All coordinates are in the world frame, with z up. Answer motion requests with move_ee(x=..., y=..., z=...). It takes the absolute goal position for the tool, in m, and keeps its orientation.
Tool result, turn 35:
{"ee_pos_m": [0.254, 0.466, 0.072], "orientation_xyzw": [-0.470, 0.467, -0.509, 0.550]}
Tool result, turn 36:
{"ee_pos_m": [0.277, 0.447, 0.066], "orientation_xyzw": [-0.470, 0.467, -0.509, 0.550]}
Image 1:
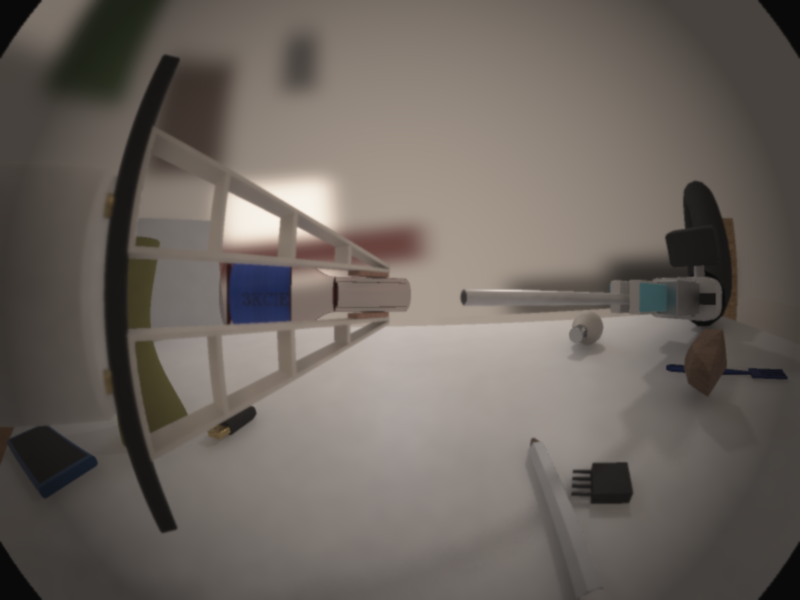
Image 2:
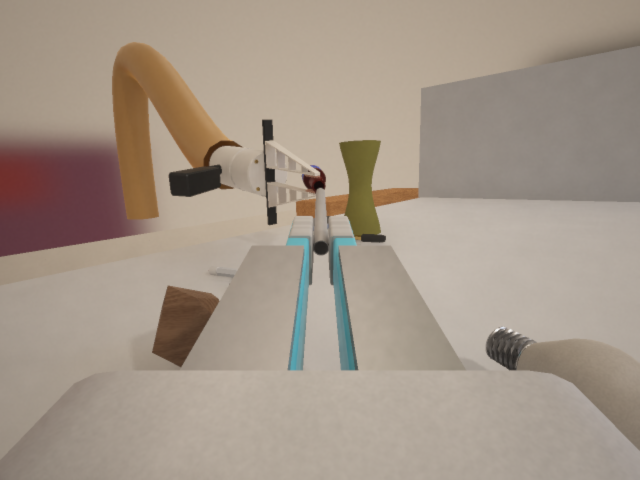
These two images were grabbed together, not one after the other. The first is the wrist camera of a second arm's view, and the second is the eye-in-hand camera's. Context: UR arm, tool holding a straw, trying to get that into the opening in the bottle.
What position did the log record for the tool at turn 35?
[0.254, 0.466, 0.072]

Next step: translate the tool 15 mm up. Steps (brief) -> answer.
Now at [0.277, 0.447, 0.066]
Move by [0.000, 0.000, 0.015]
x: 0.277 + 0.000 = 0.277
y: 0.447 + 0.000 = 0.447
z: 0.066 + 0.015 = 0.081
=> move_ee(x=0.277, y=0.447, z=0.081)
